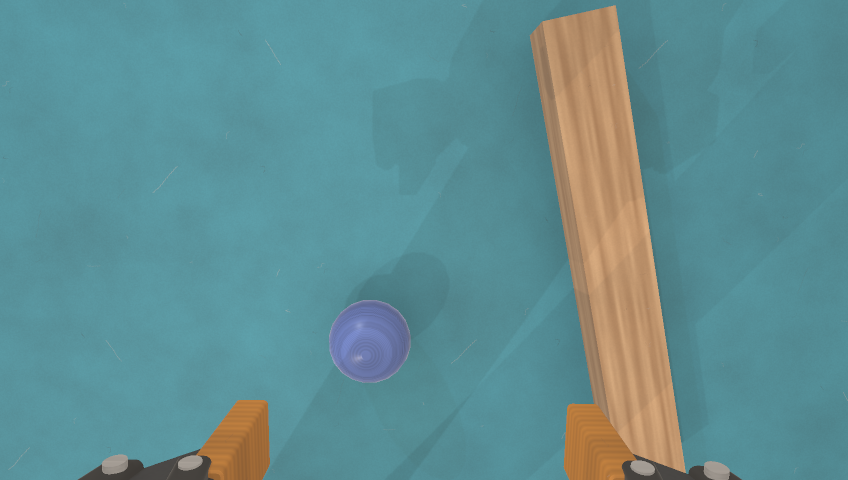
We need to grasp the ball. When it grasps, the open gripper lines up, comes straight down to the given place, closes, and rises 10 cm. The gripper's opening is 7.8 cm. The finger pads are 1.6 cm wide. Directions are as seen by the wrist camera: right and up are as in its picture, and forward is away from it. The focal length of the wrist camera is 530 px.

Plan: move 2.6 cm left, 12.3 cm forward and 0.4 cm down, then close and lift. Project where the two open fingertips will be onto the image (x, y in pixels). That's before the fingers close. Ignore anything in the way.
(289, 350) and (447, 352)

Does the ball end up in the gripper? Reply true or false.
true
